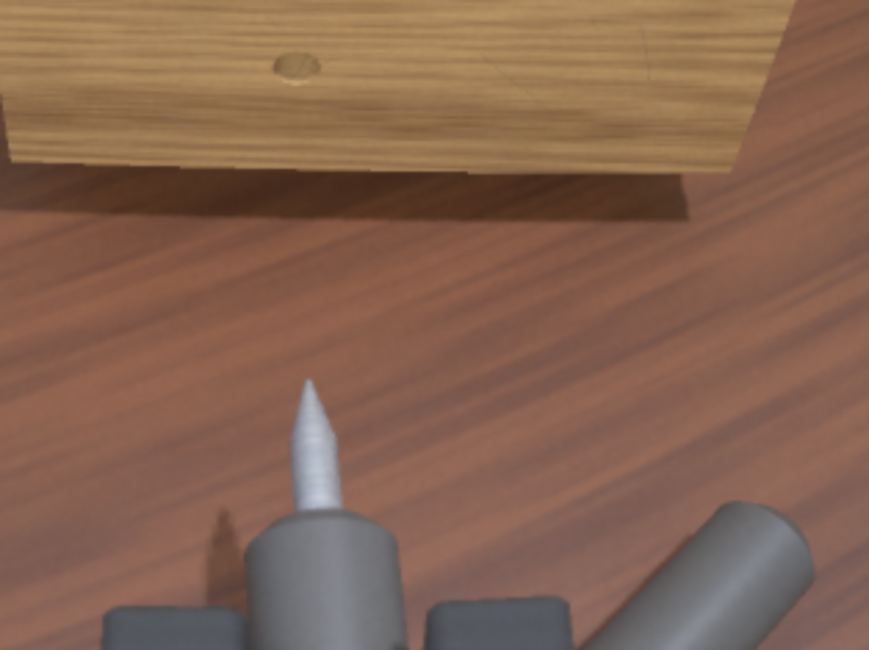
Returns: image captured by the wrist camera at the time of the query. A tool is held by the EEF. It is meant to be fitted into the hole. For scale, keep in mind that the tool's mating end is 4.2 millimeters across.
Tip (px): (308, 382)
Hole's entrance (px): (296, 68)
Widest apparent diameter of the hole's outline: 48 px
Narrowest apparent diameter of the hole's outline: 32 px
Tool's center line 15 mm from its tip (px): (319, 530)
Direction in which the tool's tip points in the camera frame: [-0.07, -0.70, 0.71]
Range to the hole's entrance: 16.6 cm
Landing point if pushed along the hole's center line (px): (304, 62)
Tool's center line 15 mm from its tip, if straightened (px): (310, 531)
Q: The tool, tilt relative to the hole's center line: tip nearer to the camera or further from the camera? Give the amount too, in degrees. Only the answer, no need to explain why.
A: 0°
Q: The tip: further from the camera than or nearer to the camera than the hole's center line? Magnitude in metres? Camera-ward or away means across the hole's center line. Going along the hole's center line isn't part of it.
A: Nearer, 0.0009 m
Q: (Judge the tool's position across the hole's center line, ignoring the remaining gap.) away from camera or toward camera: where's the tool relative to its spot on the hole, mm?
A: toward camera, 0.9 mm
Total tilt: 3°
